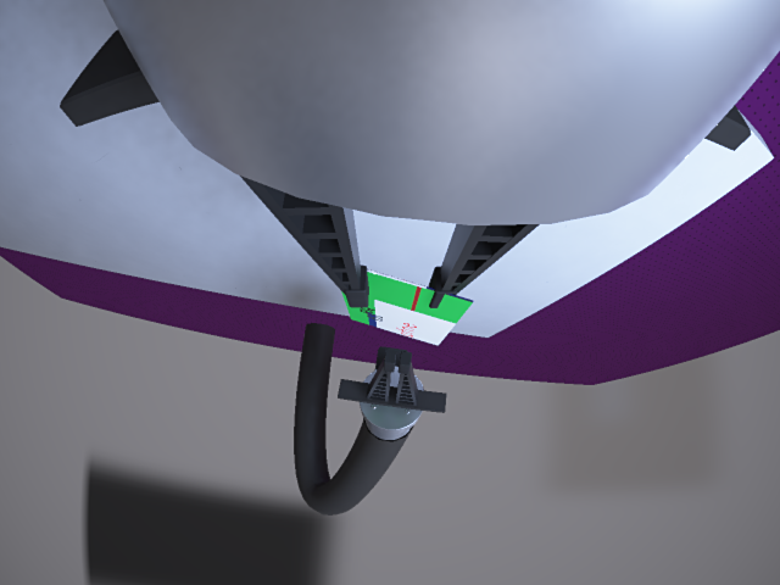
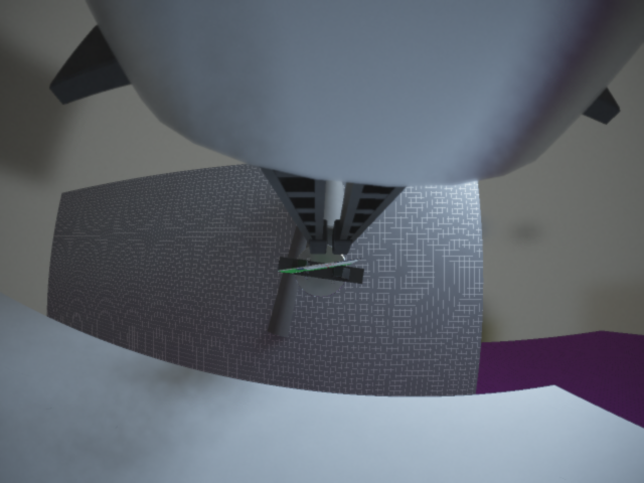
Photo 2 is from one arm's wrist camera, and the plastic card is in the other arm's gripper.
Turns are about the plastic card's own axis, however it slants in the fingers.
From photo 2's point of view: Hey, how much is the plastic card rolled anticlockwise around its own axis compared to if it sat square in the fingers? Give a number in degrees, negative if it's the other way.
16.8
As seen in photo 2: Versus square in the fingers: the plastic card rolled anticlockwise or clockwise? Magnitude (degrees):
anticlockwise, 16.8°
